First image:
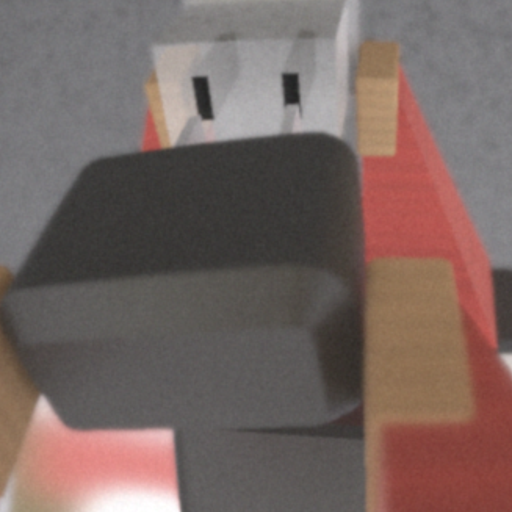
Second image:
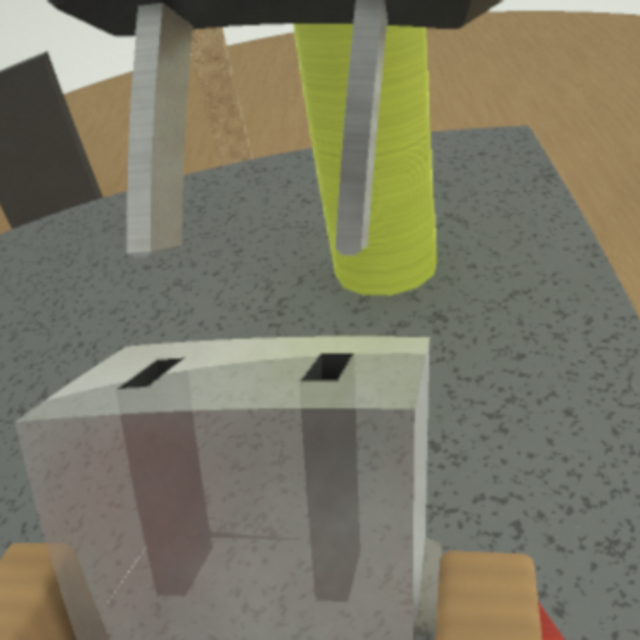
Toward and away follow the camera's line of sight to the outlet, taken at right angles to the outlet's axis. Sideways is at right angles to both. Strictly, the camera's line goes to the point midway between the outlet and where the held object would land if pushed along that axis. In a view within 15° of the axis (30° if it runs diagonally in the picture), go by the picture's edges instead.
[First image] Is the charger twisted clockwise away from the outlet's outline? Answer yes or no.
No
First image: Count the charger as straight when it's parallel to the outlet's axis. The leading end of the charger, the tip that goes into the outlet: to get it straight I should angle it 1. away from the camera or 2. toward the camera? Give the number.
2
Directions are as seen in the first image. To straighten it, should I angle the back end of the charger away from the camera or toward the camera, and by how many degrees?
Away from the camera, 4.4 degrees
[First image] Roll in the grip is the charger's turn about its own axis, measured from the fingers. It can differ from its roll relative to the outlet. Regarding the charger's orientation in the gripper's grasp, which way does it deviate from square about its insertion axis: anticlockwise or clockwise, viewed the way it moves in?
Anticlockwise
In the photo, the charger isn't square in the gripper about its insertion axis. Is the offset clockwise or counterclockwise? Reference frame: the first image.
Counterclockwise
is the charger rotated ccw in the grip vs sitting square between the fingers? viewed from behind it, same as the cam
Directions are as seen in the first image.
yes
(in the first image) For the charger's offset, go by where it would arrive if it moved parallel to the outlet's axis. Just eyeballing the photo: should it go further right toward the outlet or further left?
It should go further left.
